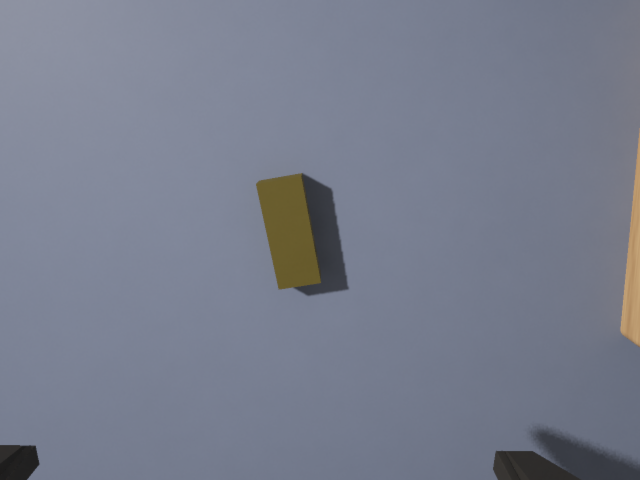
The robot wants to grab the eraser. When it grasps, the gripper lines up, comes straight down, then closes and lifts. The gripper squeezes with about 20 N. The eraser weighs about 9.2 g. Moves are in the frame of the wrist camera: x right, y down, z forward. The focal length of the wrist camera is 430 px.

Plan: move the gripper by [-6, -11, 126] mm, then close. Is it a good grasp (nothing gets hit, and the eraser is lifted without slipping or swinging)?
No.
